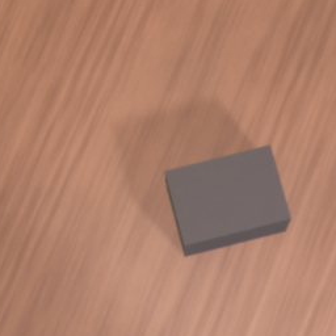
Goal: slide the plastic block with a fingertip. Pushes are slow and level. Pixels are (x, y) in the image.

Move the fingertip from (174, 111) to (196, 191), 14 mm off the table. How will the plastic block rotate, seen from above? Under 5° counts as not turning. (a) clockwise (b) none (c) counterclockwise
c

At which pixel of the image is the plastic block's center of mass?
(226, 201)

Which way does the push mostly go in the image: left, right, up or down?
down
